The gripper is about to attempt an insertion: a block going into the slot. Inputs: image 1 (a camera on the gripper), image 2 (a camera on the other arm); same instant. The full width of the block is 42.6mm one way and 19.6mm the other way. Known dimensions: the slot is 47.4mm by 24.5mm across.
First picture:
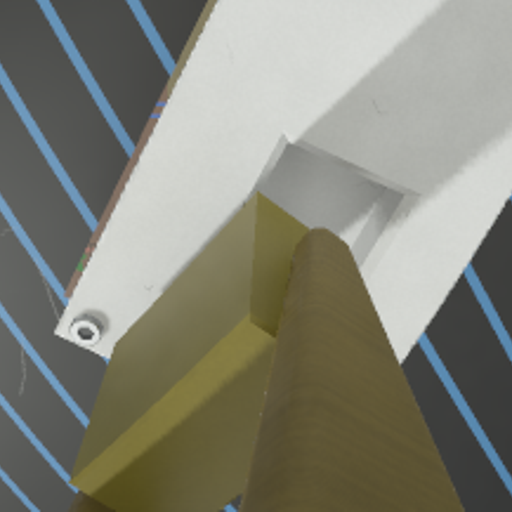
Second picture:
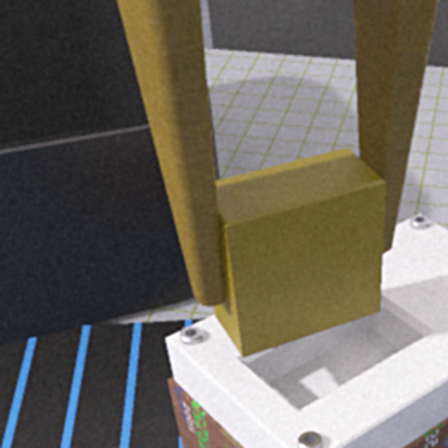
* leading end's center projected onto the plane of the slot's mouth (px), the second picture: (299, 336)
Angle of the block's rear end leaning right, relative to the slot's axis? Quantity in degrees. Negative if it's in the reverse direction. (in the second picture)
0
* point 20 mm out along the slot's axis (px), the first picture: (290, 330)
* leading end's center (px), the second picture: (298, 316)
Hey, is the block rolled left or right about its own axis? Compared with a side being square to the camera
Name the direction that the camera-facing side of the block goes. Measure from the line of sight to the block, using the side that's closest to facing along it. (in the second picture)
right
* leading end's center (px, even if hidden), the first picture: (225, 300)
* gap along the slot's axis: 7.7 mm
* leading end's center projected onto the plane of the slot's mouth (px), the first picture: (228, 280)
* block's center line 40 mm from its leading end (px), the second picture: (291, 187)
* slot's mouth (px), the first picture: (288, 274)
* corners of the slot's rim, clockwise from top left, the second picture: (245, 358), (370, 292), (425, 331), (299, 405)
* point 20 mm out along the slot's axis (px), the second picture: (337, 287)
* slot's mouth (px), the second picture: (337, 344)
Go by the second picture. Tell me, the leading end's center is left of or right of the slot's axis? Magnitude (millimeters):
left, 11.0 mm
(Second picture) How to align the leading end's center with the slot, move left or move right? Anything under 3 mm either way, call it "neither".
right
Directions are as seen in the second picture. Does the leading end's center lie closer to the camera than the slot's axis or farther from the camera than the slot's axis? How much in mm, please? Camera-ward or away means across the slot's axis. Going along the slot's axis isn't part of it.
farther, 3.7 mm
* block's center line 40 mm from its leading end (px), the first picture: (209, 440)
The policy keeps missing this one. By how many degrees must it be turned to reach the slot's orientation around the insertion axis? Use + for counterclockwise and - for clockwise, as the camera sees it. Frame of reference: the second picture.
13°
